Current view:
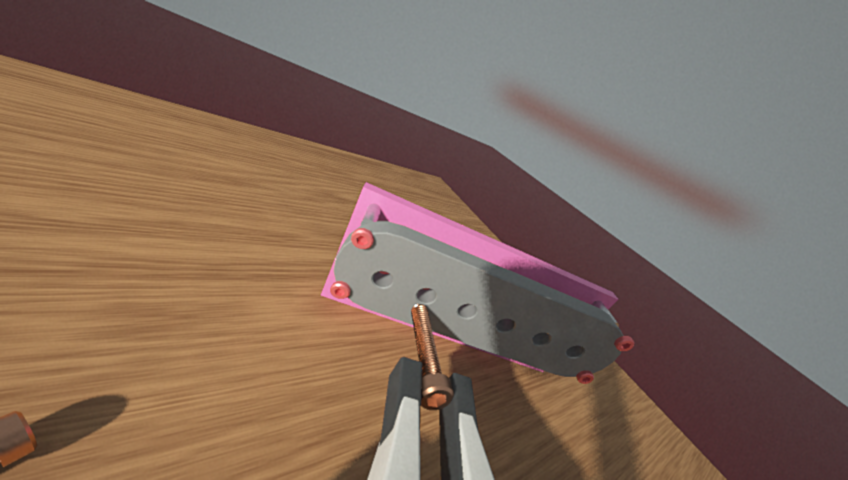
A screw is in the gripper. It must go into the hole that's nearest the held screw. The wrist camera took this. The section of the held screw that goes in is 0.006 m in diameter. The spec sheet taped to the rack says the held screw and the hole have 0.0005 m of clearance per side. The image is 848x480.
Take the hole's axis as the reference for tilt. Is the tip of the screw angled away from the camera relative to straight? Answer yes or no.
yes

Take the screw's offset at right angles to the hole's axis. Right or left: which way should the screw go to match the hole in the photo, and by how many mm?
Right, 2 mm

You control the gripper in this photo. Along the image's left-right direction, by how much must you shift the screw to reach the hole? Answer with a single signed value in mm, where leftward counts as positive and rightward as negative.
-2 mm

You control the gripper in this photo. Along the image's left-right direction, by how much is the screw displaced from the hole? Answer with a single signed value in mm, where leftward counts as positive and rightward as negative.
+2 mm

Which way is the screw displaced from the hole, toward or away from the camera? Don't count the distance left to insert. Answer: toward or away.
away

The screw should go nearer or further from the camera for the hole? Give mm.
Nearer, 5 mm.

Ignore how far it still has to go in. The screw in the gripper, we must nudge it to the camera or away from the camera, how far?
To the camera, 5 mm.

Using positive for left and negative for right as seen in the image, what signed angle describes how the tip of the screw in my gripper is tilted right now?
9°
